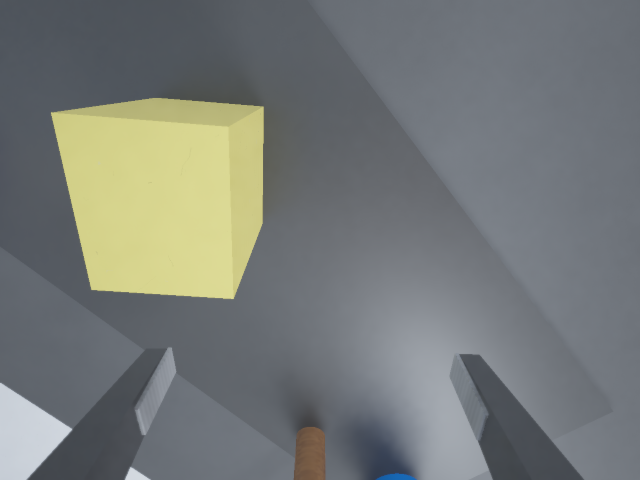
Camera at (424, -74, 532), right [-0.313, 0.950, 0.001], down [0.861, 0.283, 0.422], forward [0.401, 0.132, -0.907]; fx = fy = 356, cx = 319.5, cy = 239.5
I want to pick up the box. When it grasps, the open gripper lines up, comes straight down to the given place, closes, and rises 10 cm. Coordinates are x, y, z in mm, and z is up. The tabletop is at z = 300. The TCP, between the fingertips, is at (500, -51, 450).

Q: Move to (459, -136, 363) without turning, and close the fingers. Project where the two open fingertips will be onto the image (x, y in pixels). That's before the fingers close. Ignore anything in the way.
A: (69, 105) and (258, 110)

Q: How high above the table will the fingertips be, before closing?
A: 63 mm

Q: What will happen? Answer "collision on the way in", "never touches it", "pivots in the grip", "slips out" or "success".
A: success

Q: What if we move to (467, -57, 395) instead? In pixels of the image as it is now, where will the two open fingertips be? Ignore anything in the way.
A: (221, 198) and (430, 202)

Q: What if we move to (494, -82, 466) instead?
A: (25, 362) and (372, 368)

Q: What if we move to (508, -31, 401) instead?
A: (257, 303) and (446, 307)

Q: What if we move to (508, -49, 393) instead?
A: (222, 282) and (405, 286)

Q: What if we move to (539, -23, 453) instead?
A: (235, 466) and (475, 470)

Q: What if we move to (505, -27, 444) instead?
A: (252, 376) and (505, 380)
